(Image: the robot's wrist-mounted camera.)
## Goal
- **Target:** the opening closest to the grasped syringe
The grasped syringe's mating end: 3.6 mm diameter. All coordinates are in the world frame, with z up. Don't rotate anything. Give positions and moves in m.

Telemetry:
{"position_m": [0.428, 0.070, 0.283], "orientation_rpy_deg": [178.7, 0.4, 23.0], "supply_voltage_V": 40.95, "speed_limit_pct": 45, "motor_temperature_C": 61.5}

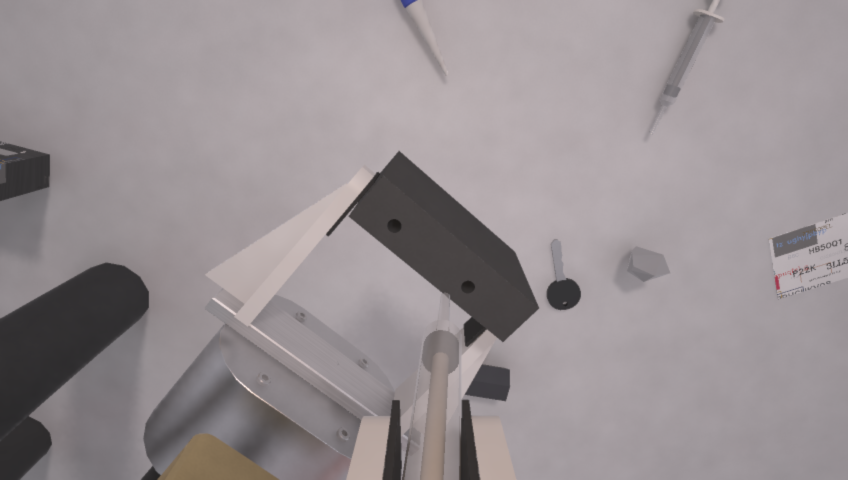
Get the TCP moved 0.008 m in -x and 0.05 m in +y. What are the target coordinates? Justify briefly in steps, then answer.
Now at [0.428, 0.070, 0.283]
Move by [-0.008, 0.050, 0.000]
x: 0.428 - 0.008 = 0.420
y: 0.070 + 0.050 = 0.120
z: 0.283 + 0.000 = 0.283
Final answer: [0.420, 0.120, 0.283]
